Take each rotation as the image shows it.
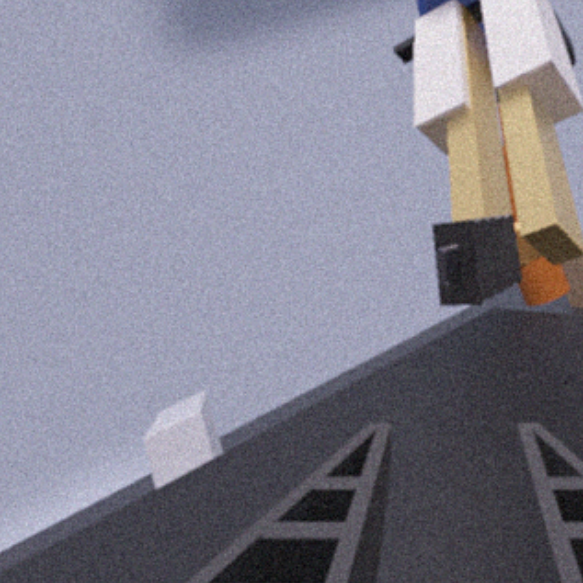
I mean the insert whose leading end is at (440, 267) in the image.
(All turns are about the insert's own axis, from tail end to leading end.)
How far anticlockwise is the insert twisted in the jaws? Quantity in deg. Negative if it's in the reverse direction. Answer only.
-13
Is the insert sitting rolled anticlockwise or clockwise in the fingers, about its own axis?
Clockwise
